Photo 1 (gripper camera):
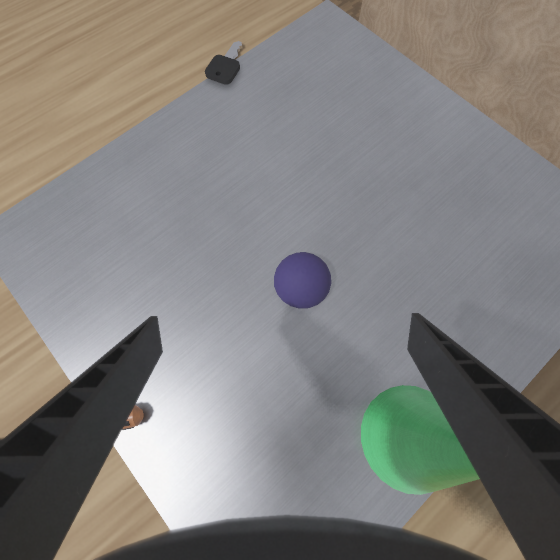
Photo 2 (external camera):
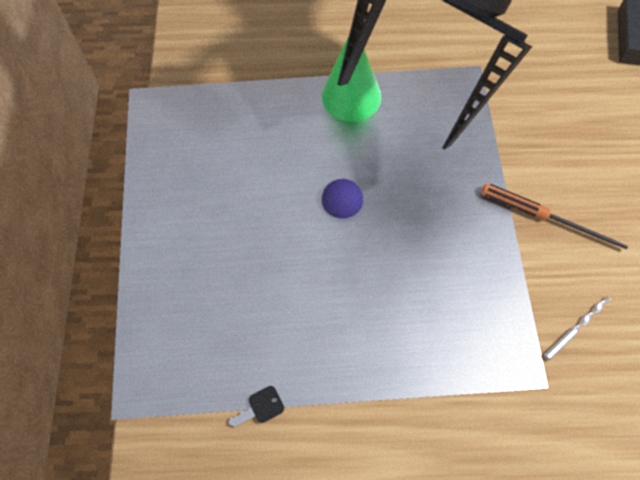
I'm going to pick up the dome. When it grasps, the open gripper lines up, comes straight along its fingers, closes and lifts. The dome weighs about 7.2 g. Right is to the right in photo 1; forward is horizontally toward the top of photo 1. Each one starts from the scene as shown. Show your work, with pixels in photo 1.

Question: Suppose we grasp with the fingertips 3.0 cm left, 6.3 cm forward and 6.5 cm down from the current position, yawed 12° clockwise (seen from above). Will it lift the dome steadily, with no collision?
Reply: Open fingertips: [160, 235] and [310, 261]
Their height above the table: 1.4 cm
Way in: a finger hits the dome at [307, 278].
Answer: No

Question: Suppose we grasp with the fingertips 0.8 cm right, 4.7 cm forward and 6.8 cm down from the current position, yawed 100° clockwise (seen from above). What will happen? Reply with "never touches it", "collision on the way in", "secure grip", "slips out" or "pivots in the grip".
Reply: Open fingertips: [286, 352] and [309, 205]
Their height above the table: 1.2 cm
Way in: clear.
The fingers overlap it by 0.7 cm from their tips.
They meet a corner or a slope.
That's too steep for friction to hold.
Answer: slips out
